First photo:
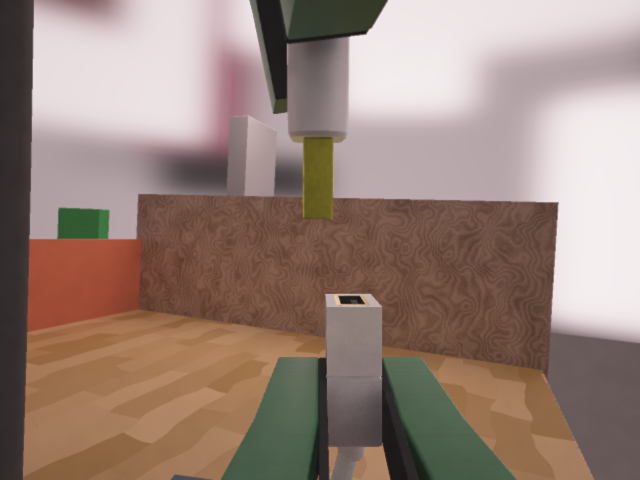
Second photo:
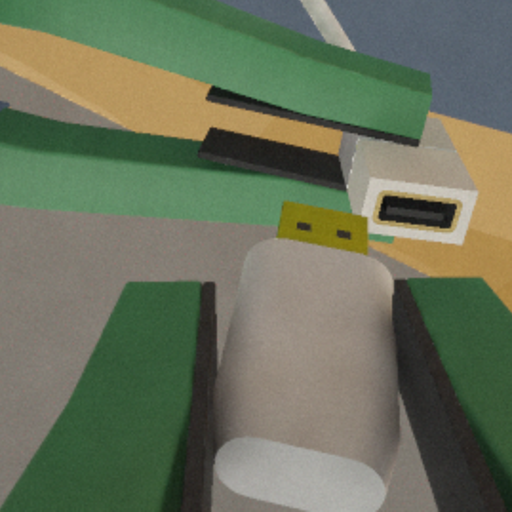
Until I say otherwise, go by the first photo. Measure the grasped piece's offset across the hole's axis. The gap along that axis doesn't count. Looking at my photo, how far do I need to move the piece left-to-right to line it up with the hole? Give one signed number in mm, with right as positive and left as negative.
+6.2 mm
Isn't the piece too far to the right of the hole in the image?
No
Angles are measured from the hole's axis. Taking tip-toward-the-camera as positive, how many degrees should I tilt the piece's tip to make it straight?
9 degrees
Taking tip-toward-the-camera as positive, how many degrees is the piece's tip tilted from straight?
-9 degrees
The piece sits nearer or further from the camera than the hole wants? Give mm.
Nearer, 19.0 mm.
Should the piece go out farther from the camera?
Yes
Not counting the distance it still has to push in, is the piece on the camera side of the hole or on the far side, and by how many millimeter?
On the camera side, 19.0 mm.
